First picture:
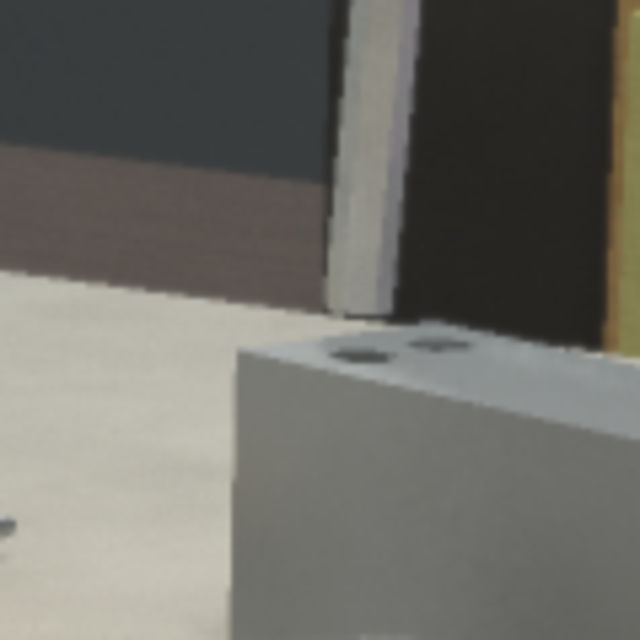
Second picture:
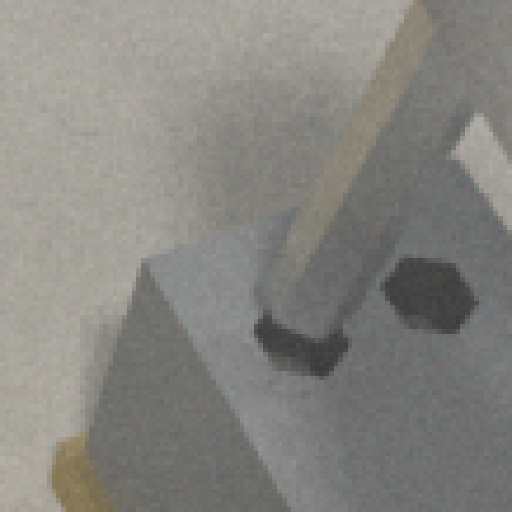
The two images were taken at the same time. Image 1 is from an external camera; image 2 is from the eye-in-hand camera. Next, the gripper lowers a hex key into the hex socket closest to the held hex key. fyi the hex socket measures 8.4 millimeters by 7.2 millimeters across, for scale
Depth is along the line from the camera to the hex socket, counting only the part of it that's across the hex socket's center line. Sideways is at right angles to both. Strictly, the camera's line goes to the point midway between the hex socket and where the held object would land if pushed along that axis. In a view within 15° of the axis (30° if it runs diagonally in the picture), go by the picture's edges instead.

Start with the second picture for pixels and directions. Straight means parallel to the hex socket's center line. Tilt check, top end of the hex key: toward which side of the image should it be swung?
Left

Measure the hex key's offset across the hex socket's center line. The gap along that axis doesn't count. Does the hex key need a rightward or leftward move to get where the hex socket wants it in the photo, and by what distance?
Rightward, 0.7 mm

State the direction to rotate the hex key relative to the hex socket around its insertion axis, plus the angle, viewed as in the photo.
counterclockwise, 14°

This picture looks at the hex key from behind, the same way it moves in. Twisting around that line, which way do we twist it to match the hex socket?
Counterclockwise.
